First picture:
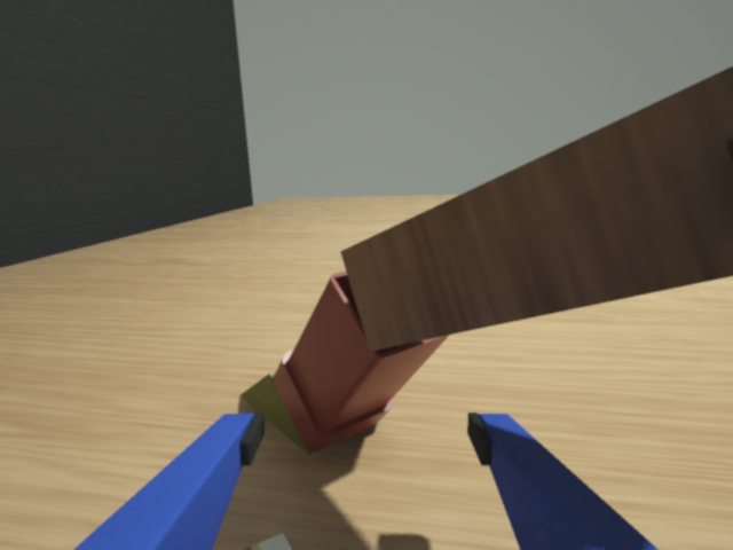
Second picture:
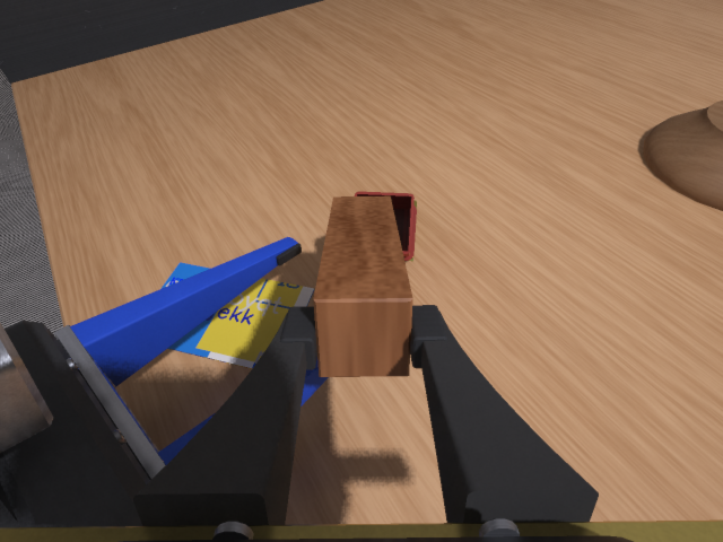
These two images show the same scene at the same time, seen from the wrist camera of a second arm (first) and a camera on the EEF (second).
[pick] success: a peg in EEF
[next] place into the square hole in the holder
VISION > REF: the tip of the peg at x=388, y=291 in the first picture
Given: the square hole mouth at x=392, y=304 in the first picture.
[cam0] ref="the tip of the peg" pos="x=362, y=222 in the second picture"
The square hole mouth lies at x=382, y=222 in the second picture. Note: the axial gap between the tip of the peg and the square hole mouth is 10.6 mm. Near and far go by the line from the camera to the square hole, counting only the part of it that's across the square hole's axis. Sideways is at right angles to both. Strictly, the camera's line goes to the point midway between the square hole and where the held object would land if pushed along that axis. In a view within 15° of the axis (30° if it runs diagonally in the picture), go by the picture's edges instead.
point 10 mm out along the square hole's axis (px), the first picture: x=408, y=281
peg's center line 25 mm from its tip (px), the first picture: x=469, y=265
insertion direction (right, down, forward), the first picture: [-0.37, 0.61, 0.70]
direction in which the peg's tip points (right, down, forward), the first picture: [-0.64, 0.24, 0.73]
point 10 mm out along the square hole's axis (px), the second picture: x=381, y=219
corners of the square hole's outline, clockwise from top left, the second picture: x=357, y=194, x=411, y=196, x=408, y=251, x=353, y=248
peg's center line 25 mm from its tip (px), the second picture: x=362, y=245
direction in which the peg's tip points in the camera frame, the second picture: [0.00, -0.45, 0.90]
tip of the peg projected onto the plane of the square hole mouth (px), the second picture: x=364, y=225
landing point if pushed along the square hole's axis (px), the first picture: x=372, y=316
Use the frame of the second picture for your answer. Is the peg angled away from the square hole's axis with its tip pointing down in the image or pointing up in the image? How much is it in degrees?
26° up
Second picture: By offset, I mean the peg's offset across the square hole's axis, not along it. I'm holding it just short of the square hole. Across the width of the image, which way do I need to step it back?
To the right.
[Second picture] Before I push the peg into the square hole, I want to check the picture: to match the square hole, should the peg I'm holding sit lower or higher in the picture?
higher
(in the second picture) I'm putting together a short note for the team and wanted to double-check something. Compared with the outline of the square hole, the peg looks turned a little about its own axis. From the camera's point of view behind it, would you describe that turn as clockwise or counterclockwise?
Counterclockwise
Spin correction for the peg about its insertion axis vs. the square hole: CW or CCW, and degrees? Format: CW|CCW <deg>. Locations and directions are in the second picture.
CW 3
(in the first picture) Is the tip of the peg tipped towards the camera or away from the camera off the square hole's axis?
away
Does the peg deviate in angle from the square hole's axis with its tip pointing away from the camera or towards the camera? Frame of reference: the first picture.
away
